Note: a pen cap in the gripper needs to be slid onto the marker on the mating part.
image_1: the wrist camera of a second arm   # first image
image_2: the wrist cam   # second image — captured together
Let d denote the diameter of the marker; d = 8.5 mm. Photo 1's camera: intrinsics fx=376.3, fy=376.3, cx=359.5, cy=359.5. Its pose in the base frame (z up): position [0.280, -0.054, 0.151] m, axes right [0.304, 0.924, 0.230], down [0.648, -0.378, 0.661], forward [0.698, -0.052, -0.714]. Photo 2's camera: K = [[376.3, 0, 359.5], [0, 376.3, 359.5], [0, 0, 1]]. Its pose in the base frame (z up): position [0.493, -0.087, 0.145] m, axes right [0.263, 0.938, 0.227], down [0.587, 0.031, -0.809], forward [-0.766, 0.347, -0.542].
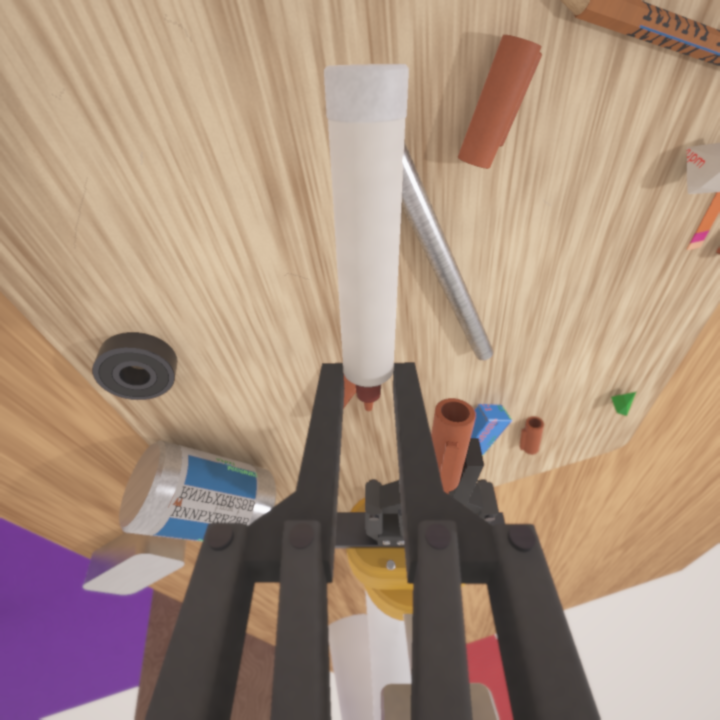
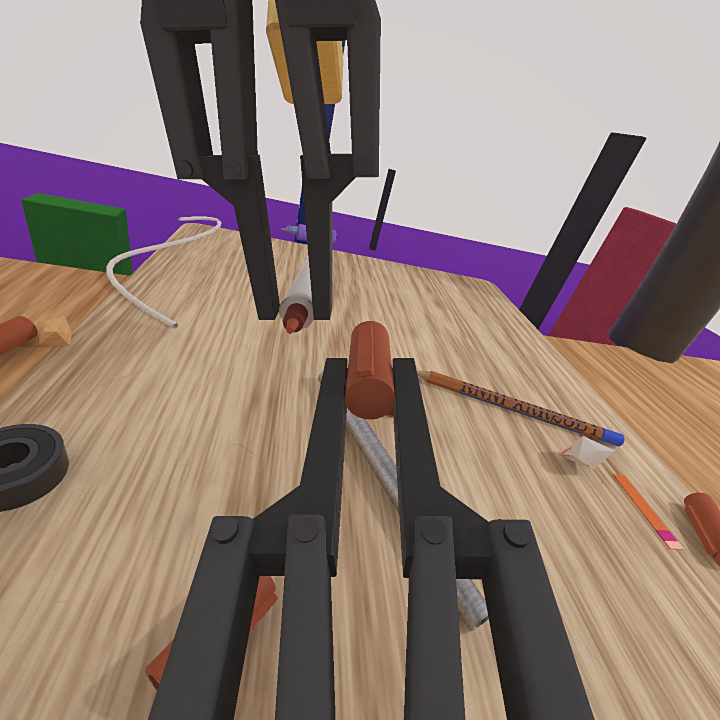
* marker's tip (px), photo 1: (368, 408)
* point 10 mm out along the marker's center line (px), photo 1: (368, 428)
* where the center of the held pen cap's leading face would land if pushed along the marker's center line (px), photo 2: (369, 334)
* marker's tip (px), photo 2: (289, 330)
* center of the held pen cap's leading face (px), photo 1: (455, 411)
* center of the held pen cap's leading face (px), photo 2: (369, 337)
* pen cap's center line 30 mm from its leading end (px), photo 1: (444, 465)
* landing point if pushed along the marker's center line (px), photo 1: (456, 404)
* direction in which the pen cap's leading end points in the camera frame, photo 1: [-0.02, -0.78, -0.63]
